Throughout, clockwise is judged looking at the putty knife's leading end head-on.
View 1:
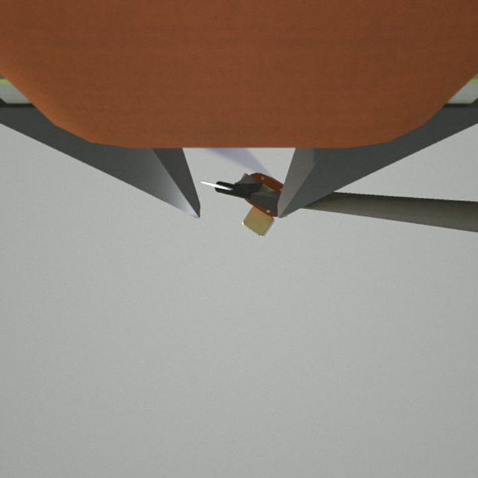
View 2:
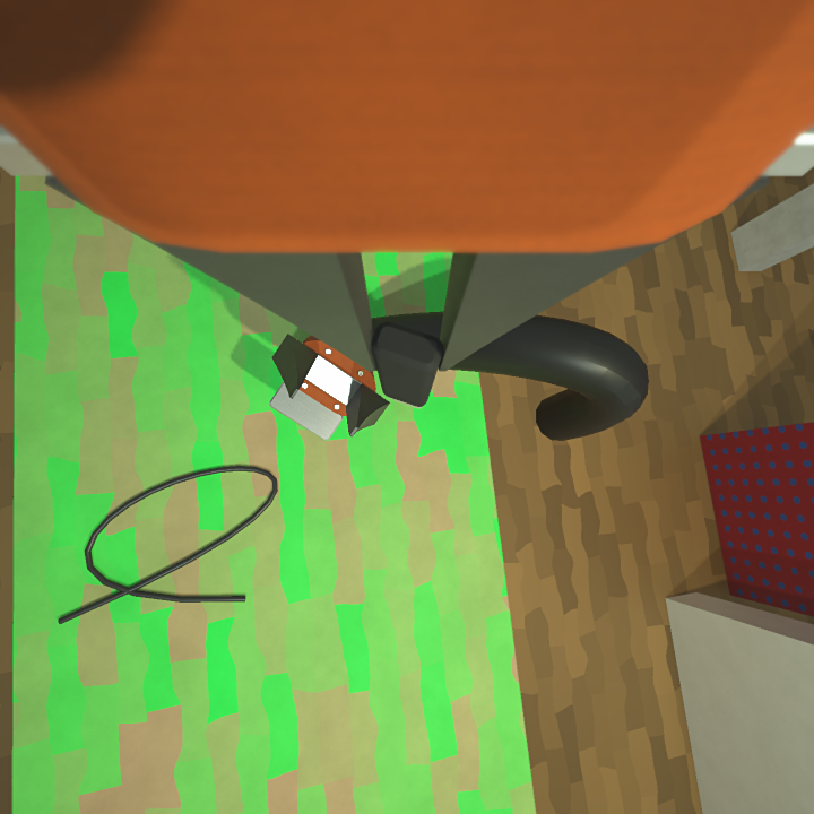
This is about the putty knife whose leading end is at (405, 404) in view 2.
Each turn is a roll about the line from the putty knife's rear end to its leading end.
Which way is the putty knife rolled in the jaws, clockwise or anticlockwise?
anticlockwise
